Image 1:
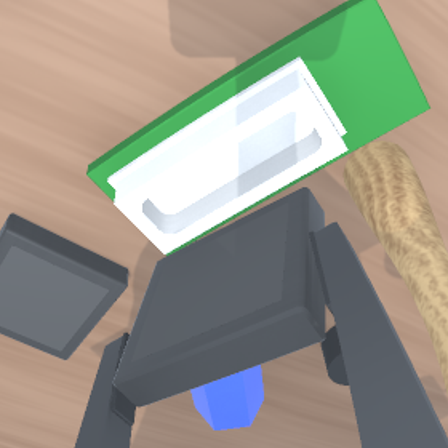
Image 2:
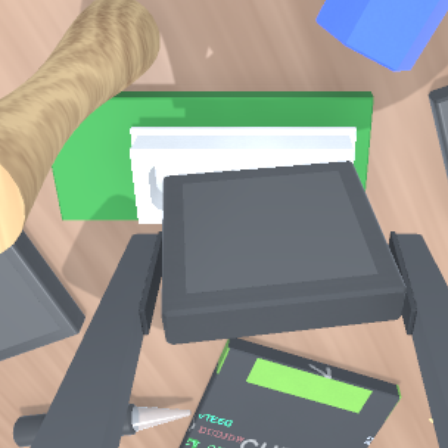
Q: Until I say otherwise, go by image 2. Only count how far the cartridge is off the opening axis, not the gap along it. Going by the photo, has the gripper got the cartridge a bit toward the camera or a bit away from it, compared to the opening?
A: A bit toward the camera, 9.6 mm.

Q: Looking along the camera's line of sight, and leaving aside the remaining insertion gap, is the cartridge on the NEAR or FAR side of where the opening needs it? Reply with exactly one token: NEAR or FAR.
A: NEAR

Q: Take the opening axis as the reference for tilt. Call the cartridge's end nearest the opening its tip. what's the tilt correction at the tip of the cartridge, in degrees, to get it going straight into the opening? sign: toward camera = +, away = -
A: -10°

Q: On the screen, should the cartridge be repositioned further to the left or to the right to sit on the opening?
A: It should be repositioned further to the left.

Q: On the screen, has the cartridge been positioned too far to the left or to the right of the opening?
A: It has been positioned too far to the right.

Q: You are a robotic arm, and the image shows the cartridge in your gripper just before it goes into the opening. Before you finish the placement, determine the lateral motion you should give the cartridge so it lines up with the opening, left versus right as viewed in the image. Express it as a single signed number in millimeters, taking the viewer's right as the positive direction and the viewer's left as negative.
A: -4.6 mm

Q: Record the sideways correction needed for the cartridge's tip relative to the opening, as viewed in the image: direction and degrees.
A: Right, 8°

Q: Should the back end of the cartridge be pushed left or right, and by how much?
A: Left, 8°

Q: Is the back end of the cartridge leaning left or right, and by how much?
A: Right, 8°
